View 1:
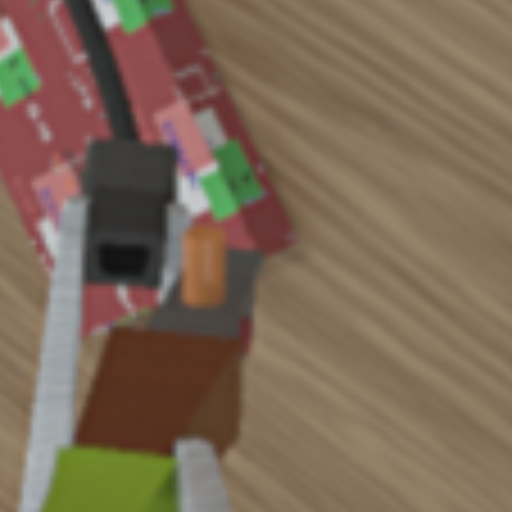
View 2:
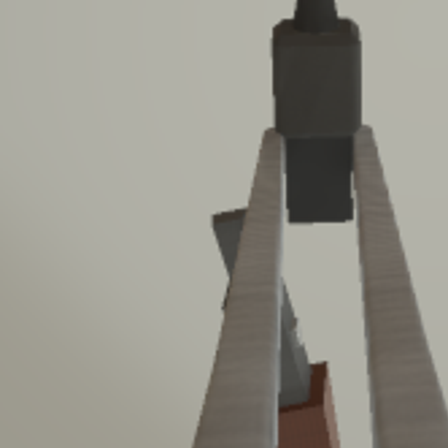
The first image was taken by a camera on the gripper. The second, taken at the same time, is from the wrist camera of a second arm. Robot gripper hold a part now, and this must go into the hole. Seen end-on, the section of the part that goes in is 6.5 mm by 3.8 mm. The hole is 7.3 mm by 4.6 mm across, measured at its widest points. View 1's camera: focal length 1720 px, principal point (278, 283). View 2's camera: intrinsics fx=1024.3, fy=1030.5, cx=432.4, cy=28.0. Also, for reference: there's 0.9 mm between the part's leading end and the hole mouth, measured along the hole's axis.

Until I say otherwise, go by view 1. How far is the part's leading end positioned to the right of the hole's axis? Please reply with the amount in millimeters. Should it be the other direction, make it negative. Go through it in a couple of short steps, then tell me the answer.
Tip at (241, 261), hole at (123, 260)
Gap along the axis ≈ 0.9 mm
Pushed straight in, it lands at (240, 258)
Its miss has a component of 117.4 px to the right
Scale that way ≈ 7.72 px/mm
Offset = 117.4 / 7.72 = 15.2 mm
Final answer: 15.2
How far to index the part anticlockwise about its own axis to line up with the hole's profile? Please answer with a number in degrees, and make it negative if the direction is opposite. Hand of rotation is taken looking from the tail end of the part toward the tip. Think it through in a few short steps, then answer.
Across its tip, its midline runs from (217, 258) to (265, 263)
Matched to the hole, that would run from (217, 257) to (265, 265)
So it's rolled about 5° anticlockwise
Final answer: -5
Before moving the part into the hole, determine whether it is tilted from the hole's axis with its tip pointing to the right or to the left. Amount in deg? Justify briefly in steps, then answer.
Tip at (241, 261)
50 mm back along its center line: (143, 439)
If it were straight, that would be at (253, 455)
The difference has a component of 110.3 px to the left
At about 9.72 px/mm, that's 110.3 / 9.72 = 11.3 mm
Its tail end leans asin(11.3 / 50) = 13° that way, so its tip points to the right
Final answer: 13° right
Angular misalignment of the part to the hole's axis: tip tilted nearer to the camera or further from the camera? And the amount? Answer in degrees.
1° further
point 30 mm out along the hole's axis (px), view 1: (114, 365)
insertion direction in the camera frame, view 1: [-0.05, -0.41, 0.91]
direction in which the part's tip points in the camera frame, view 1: [0.18, -0.38, 0.91]
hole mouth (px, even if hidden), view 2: (320, 212)
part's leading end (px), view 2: (228, 216)
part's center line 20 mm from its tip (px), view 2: (260, 316)
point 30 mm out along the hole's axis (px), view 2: (323, 366)
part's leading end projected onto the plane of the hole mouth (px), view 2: (228, 211)
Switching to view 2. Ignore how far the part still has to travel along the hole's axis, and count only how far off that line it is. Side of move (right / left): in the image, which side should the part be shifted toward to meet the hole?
Right
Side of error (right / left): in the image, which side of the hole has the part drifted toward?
Left
